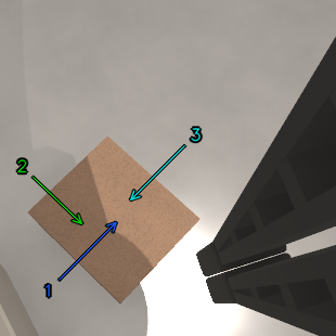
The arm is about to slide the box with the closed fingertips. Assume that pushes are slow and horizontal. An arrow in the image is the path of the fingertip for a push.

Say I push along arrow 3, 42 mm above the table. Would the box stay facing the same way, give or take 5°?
Yes.
